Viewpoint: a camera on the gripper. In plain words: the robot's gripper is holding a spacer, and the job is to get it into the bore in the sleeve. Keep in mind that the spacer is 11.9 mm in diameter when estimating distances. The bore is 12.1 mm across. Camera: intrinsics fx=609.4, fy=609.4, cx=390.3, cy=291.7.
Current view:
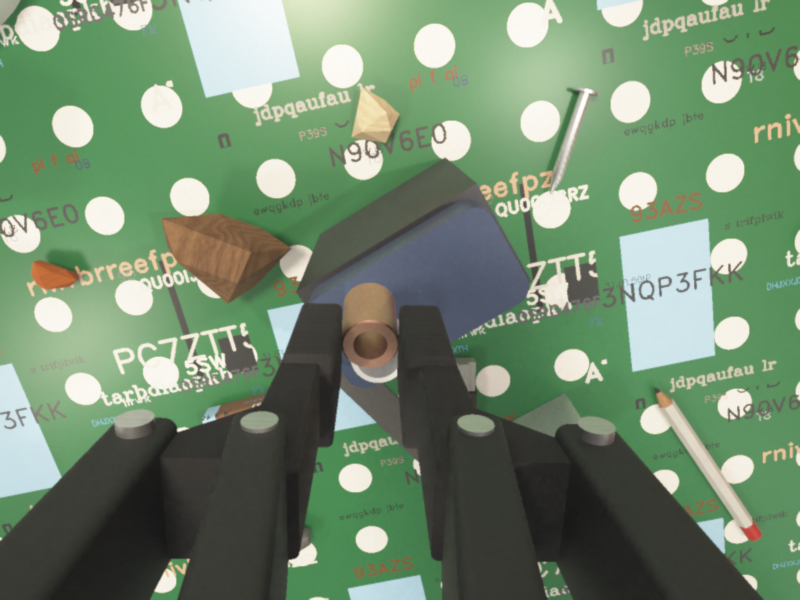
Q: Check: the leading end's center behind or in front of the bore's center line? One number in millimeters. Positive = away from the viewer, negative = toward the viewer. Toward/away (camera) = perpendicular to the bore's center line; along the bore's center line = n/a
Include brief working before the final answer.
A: Leading end at [369, 305], bore at [378, 357]
Gap along the axis ≈ 19.3 mm
Pushed straight in, it lands at [370, 281]
Its miss has a component of 75.9 px toward the viewer
Scale that way ≈ 3.54 px/mm
Offset = 75.9 / 3.54 = 21.4 mm
Answer: -21.4
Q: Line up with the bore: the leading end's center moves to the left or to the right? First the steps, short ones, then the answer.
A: Leading end at [369, 305], bore at [378, 357]
Gap along the axis ≈ 19.3 mm
Pushed straight in, it lands at [370, 281]
Its miss has a component of 8.3 px to the left
Scale that way ≈ 3.78 px/mm
Offset = 8.3 / 3.78 = 2.2 mm
Answer: right
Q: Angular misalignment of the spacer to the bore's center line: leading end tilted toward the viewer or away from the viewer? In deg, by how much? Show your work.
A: If it were straight, the spacer would be seen about 19° from end-on
It's seen about 30° from end-on
Its back end leans 30 - 19 = 11° away from the viewer, so its leading end points toward the viewer
Answer: toward, 11°
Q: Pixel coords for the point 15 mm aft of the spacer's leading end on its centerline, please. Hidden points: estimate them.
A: [370, 341]
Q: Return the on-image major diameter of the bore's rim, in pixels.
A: 45 px
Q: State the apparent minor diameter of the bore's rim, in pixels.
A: 41 px
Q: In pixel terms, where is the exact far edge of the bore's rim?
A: [378, 378]
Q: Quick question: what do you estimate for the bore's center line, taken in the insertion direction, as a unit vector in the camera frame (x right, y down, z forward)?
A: [-0.02, -0.30, 0.95]
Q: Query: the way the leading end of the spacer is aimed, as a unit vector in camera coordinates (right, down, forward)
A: [-0.04, -0.48, 0.87]
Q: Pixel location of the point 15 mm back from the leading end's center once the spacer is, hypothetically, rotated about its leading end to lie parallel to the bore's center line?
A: [368, 329]
